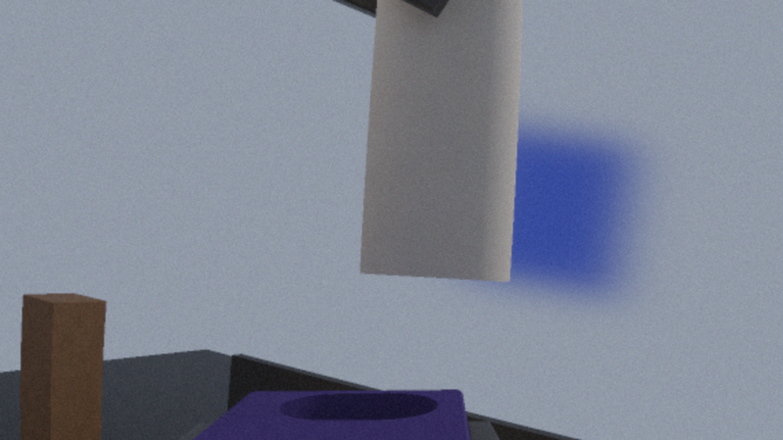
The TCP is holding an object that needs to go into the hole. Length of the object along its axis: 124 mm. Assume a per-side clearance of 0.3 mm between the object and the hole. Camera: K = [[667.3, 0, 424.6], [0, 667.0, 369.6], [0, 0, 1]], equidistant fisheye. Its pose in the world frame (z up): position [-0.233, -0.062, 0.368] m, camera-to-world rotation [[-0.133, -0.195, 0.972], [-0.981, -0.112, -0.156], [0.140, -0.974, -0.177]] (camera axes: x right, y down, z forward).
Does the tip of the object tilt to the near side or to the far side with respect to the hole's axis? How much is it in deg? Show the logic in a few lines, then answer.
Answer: Tip at [434, 276]
50 mm back along its center line: [445, 82]
If it were straight, that would be at [430, 80]
The difference has a component of 1.3 px to the far side
At about 0.98 px/mm, that's 1.3 / 0.98 = 1.3 mm
Its tail end leans asin(1.3 / 50) = 1° that way, so its tip points to the near side
=> near side, 1 degree
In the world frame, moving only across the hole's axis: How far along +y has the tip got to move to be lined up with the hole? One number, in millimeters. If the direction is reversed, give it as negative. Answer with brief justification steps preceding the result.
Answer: Move right ≈ -19.3 mm, along [-0.09, -0.98, 0.16]
Move to the far side ≈ -12.8 mm, along [1.00, -0.09, 0.00]
y: -19.3 × -0.98 + -12.8 × -0.09 = 20.1 mm
=> +20.1
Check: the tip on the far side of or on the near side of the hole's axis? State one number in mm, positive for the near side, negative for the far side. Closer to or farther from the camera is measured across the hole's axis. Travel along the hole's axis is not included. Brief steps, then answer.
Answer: Tip at [434, 276], hole at [358, 405]
Gap along the axis ≈ 29.2 mm
Pushed straight in, it lands at [436, 391]
Its miss has a component of 11.7 px to the far side
Scale that way ≈ 0.92 px/mm
Offset = 11.7 / 0.92 = 12.7 mm
=> -12.7
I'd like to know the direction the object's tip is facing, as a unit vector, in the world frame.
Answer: [-0.04, -0.08, -1.00]
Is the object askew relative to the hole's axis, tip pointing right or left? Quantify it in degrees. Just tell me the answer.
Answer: left, 4 degrees
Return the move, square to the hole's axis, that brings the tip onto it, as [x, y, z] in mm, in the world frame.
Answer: [-11.1, 20.1, -3.0]
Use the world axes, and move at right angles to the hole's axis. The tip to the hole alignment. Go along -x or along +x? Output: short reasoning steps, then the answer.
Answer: Move right ≈ -19.3 mm, along [-0.09, -0.98, 0.16]
Move to the far side ≈ -12.8 mm, along [1.00, -0.09, 0.00]
x: -19.3 × -0.09 + -12.8 × 1.0 = -11.1 mm
=> -x
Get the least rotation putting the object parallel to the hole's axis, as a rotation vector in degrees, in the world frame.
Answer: [-4, -1, 0]
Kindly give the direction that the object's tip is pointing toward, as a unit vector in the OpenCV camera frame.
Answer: [-0.06, 0.99, 0.15]
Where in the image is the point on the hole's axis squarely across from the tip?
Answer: [354, 281]
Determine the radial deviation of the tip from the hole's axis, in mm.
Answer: 23.1 mm
